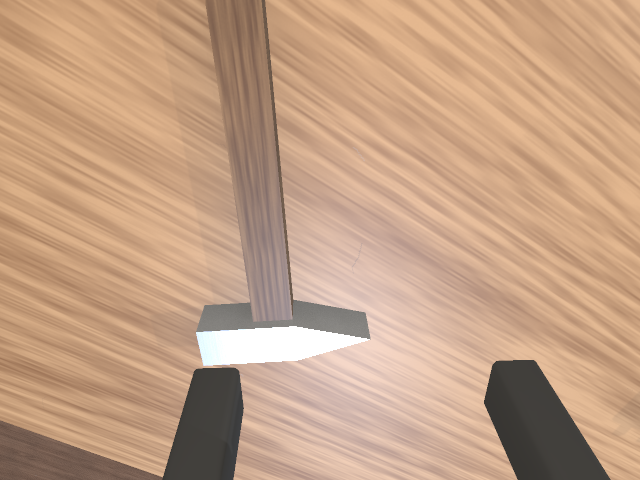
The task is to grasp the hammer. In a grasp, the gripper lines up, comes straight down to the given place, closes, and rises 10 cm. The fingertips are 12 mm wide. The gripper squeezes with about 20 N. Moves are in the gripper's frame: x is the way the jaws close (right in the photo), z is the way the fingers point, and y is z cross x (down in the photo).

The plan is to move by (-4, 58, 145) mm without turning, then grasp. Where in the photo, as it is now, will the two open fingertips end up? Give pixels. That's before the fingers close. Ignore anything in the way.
(278, 257) and (364, 256)

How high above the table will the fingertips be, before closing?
5 mm

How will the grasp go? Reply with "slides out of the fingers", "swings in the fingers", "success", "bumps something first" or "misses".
bumps something first

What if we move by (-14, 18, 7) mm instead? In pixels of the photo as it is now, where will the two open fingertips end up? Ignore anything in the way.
(189, 421) and (397, 415)

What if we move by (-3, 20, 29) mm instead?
(250, 359) and (422, 354)

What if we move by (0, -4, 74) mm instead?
(268, 206) and (408, 203)

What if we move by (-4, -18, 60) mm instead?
(248, 179) and (408, 176)

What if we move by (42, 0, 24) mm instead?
(434, 304) and (626, 299)
